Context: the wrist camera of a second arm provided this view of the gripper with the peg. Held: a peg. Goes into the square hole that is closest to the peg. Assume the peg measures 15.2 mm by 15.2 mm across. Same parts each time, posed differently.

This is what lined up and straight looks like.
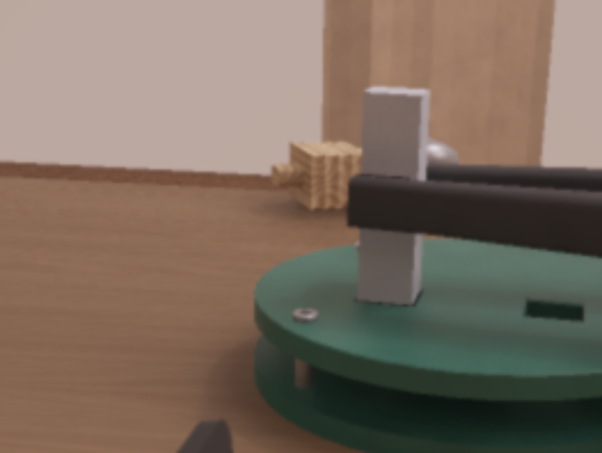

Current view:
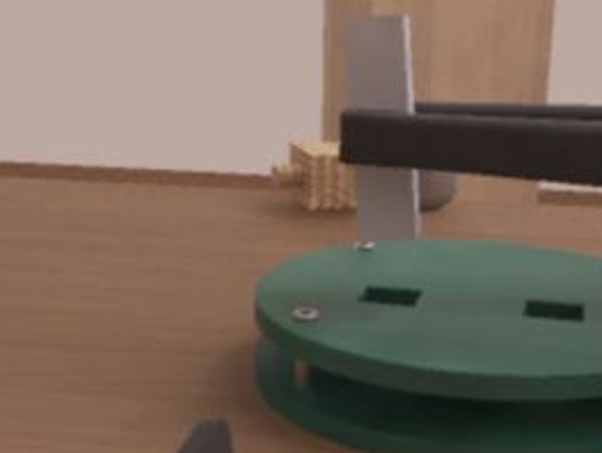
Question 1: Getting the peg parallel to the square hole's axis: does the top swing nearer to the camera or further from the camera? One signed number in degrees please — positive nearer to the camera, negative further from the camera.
5

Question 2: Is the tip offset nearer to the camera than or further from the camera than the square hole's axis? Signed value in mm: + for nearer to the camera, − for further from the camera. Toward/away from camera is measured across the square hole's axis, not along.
8

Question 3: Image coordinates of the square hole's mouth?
(389, 295)

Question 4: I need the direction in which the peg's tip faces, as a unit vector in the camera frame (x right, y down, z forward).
[0.06, 0.96, 0.26]

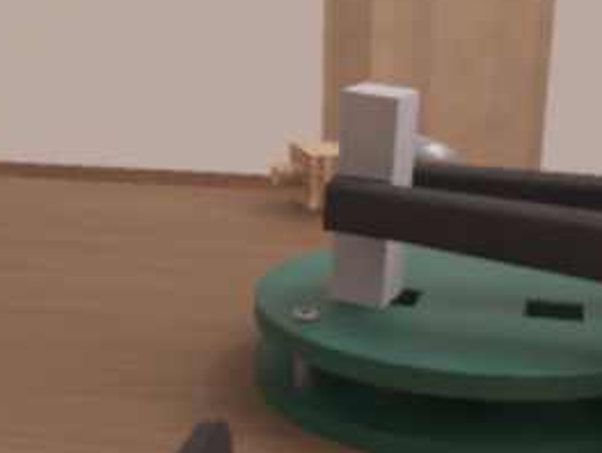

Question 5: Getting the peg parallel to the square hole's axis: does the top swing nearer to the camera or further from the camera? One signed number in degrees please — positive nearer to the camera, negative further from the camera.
-4

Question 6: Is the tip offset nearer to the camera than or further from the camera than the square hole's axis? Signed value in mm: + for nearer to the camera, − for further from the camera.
3

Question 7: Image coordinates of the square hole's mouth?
(389, 295)

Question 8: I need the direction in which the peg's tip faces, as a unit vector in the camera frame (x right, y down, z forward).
[-0.09, 0.92, 0.39]

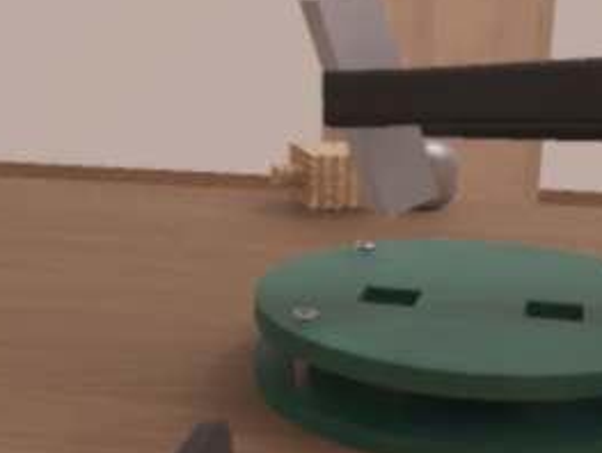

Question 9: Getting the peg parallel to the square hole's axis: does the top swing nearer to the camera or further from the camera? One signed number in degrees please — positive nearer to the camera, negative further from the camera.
-7

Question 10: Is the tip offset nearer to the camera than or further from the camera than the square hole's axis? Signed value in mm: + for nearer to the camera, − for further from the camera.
7

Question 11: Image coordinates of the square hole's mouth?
(389, 295)

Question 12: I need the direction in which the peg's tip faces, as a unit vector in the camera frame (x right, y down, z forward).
[0.29, 0.86, 0.42]

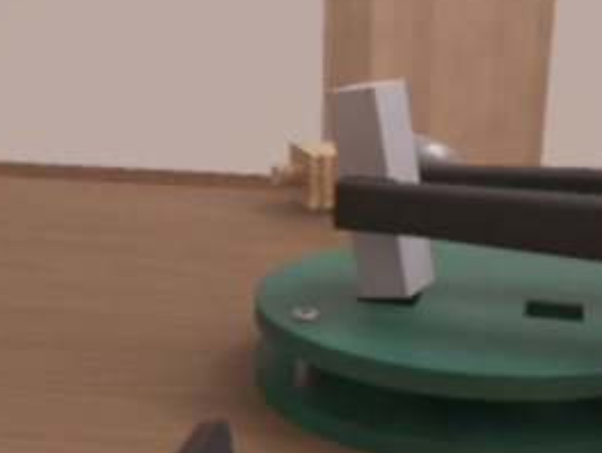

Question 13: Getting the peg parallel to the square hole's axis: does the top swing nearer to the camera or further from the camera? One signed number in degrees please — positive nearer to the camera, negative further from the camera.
2

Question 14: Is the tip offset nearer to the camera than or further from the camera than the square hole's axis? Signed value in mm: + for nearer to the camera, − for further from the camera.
0

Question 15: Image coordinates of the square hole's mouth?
(389, 295)

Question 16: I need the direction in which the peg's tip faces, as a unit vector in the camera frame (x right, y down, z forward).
[0.15, 0.94, 0.30]

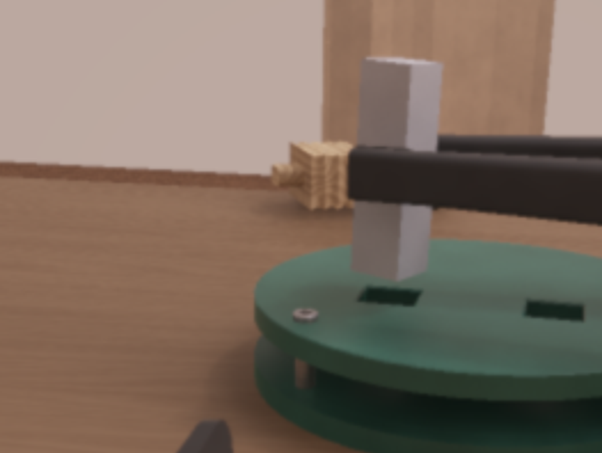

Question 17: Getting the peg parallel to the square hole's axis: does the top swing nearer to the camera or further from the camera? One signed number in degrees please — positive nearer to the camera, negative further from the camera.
0

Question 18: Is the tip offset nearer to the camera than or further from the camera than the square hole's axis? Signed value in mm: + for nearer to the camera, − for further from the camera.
3

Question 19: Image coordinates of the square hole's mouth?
(389, 295)

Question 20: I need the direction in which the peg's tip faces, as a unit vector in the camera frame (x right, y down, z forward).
[-0.07, 0.94, 0.33]
